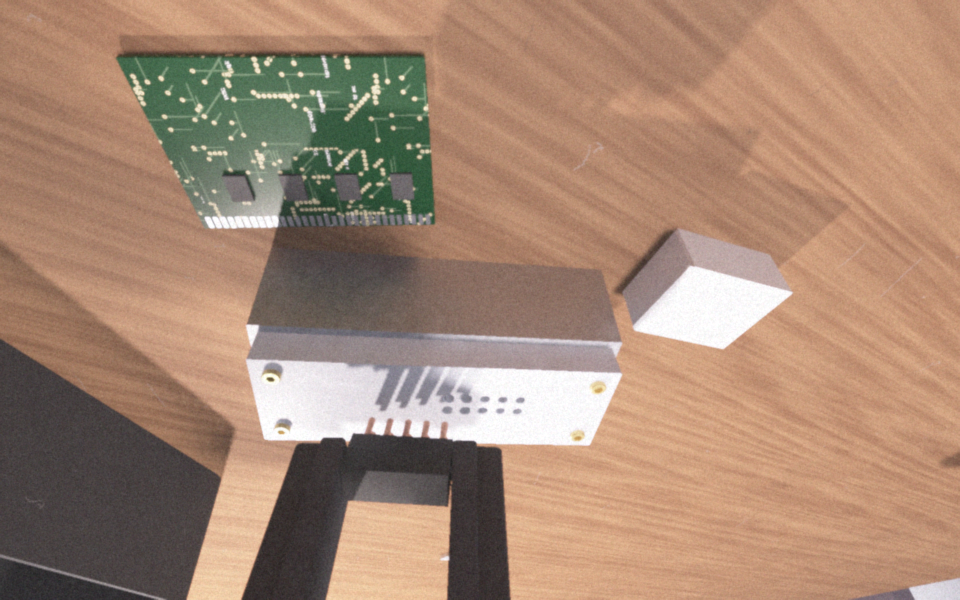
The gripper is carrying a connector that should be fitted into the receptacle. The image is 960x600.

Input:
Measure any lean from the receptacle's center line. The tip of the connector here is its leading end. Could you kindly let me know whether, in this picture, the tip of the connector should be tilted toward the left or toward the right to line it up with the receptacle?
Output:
The tip should be tilted toward the left.
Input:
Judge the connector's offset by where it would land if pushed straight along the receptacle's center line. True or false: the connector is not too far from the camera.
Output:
False
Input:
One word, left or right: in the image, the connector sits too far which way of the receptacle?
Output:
left
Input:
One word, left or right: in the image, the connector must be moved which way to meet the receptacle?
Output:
right
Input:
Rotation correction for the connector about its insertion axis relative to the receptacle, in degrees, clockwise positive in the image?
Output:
+4
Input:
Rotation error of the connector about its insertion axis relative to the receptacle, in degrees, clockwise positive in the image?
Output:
-4
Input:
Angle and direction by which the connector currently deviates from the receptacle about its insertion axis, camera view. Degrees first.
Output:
4° counterclockwise
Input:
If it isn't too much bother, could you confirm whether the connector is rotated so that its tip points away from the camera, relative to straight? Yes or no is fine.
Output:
Yes
